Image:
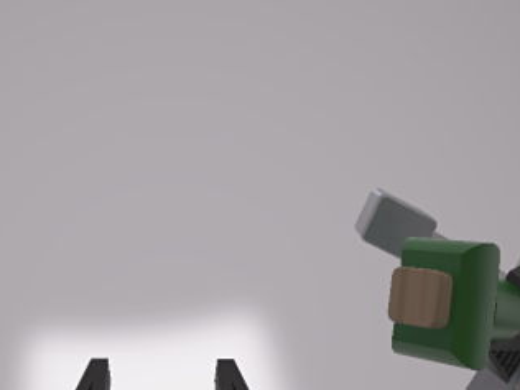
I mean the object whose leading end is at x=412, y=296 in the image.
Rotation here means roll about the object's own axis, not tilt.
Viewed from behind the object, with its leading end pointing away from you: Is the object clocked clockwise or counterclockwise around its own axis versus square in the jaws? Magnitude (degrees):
25° clockwise
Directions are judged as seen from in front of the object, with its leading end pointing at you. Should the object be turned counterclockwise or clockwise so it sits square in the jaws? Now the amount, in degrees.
25° clockwise
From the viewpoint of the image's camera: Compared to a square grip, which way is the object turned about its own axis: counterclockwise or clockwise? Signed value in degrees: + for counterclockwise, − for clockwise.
+25
